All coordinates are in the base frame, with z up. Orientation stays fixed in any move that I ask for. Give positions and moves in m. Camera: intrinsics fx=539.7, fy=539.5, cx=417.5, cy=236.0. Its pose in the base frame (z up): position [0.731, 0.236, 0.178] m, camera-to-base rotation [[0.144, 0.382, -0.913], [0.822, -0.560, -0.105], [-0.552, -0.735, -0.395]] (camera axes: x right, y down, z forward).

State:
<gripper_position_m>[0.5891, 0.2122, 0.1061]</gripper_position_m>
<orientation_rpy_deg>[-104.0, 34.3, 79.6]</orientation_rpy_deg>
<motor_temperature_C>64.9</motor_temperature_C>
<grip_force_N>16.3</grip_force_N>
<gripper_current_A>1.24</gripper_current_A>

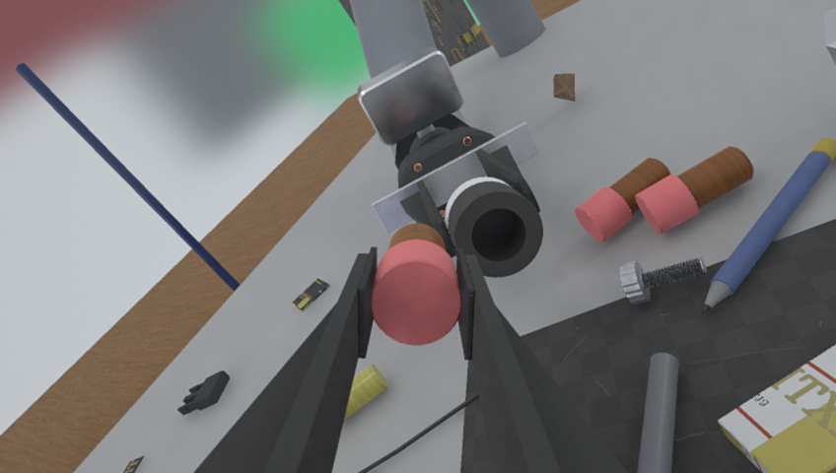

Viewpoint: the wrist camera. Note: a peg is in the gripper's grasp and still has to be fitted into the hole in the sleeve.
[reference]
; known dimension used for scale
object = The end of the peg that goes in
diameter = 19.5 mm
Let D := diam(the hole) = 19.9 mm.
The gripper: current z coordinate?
0.1061

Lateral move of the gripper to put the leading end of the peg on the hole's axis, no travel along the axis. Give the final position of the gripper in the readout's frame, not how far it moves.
[0.5917, 0.2385, 0.0914]

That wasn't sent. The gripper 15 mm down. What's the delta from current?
[0.0000, 0.0000, -0.0150]
